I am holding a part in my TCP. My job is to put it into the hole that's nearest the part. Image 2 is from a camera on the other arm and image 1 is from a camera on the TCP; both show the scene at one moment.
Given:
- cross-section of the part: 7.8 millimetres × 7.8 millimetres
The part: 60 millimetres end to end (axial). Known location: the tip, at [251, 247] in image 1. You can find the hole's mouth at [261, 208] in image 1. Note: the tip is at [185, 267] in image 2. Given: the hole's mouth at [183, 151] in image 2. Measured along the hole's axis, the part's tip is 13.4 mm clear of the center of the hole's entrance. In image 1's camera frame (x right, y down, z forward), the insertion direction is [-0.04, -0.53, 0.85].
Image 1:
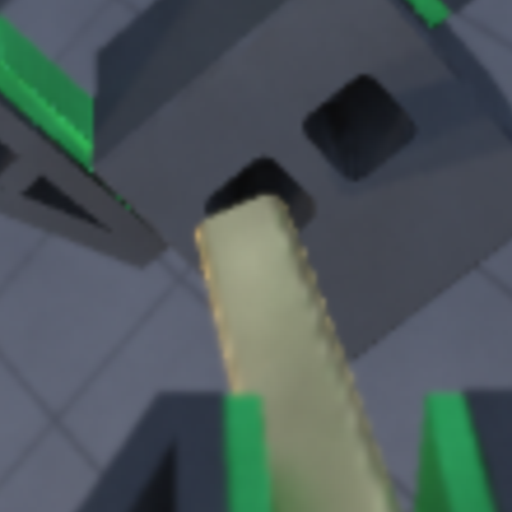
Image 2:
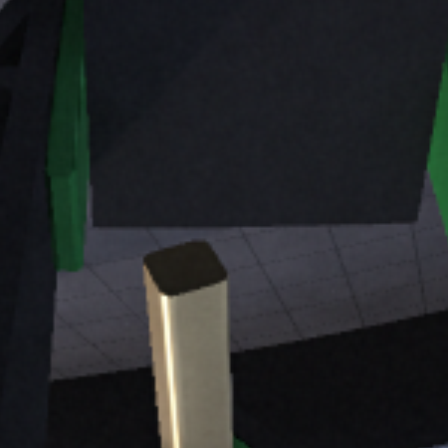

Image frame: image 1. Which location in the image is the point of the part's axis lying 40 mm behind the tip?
[331, 507]
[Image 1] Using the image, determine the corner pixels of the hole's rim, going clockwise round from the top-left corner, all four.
[197, 206], [265, 149], [324, 211], [256, 265]
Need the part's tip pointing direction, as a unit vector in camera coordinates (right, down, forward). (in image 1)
[-0.09, -0.49, 0.87]
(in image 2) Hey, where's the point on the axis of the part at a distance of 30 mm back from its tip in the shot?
[196, 437]
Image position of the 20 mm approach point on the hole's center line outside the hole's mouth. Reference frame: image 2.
[180, 291]
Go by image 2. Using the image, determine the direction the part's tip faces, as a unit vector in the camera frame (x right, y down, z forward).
[-0.07, -0.89, -0.45]
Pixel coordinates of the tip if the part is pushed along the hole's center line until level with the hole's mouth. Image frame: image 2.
[187, 169]
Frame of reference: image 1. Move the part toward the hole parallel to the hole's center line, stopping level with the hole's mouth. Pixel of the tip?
[241, 183]
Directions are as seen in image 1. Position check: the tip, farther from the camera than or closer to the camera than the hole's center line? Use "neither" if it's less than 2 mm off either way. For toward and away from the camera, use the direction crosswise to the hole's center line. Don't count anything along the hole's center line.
Closer
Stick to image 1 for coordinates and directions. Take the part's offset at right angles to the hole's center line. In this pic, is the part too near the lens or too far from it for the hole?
Too near
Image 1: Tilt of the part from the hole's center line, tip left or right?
Left
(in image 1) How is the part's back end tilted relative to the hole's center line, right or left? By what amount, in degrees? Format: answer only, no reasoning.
Right, 3°
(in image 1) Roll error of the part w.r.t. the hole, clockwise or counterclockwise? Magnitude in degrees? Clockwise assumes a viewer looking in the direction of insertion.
Clockwise, 20°
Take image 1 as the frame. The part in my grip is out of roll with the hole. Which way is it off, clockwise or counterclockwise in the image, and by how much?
Clockwise, by 20°.
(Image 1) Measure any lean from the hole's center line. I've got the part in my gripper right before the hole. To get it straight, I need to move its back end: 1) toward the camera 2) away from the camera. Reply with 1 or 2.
2
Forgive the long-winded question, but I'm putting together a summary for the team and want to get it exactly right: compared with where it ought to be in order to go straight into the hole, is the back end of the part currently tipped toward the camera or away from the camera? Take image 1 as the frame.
Toward
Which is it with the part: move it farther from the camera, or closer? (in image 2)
Move it farther from the camera, 3.1 mm.
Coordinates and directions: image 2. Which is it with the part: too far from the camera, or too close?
Too close to the camera, 3.1 mm.
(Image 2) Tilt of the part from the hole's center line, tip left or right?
Left
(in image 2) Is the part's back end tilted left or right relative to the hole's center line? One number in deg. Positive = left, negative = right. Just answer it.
-4
